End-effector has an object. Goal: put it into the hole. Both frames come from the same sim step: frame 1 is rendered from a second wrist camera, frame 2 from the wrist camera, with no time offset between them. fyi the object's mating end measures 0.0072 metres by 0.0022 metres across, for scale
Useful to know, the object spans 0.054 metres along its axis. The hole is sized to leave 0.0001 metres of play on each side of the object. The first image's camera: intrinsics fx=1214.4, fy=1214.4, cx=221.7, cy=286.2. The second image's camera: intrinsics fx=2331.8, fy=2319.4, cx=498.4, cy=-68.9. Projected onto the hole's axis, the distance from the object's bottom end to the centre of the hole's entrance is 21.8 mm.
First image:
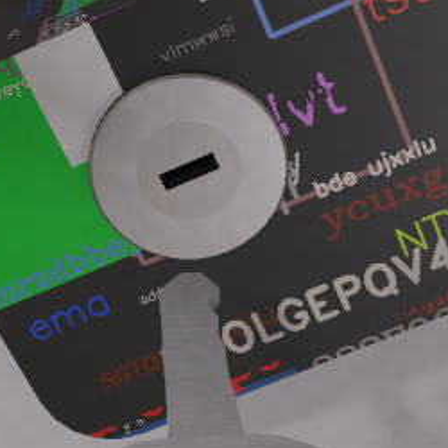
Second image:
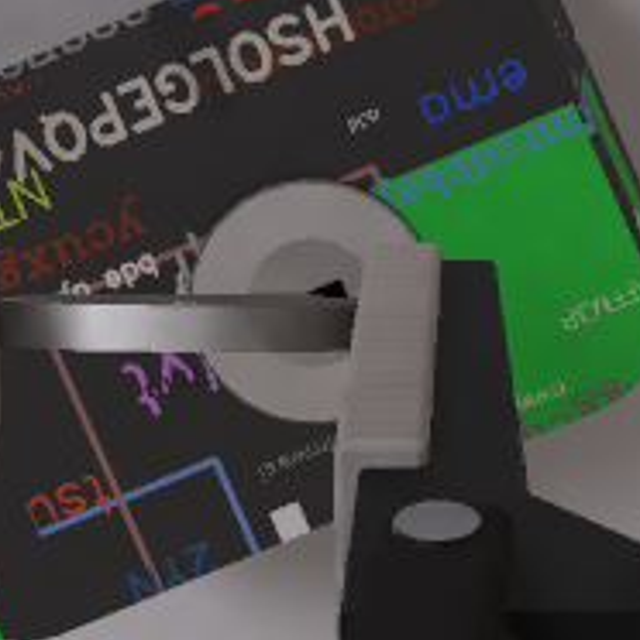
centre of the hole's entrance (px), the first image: (189, 171)
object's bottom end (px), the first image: (190, 280)
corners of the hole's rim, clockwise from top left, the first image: (158, 174), (212, 151), (220, 168), (166, 190)
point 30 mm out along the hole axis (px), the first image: (194, 279)
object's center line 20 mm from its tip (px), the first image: (203, 401)
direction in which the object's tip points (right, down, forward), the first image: [-0.08, -0.60, 0.80]
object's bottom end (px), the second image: (285, 304)
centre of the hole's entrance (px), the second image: (311, 303)
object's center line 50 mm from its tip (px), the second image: (163, 326)
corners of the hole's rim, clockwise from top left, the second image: (273, 306), (340, 278), (349, 299), (282, 327)
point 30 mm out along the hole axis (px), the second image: (270, 370)
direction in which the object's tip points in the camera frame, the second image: [0.08, 0.13, 0.99]
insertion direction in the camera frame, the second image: [0.04, -0.04, 1.00]
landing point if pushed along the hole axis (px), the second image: (314, 261)
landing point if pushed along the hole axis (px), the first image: (187, 202)
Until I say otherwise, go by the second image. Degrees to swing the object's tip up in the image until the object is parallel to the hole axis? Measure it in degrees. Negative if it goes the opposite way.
9.7
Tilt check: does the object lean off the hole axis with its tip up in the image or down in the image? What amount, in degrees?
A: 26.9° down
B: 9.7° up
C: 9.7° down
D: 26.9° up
C
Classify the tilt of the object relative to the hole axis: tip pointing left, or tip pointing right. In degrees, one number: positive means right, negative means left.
2.4
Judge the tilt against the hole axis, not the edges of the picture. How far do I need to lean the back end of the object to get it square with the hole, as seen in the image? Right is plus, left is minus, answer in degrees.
2.4°
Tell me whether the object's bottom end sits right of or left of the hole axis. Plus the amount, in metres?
0.000 m
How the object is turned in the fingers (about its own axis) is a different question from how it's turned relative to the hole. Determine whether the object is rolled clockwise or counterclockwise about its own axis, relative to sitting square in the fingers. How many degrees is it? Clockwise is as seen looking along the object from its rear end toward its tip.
clockwise, 0.8°
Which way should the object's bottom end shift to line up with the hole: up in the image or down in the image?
down
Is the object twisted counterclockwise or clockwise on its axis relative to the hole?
clockwise
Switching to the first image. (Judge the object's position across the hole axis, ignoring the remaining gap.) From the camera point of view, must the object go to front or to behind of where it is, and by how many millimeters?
To front, 4 mm
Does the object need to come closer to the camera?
Yes.
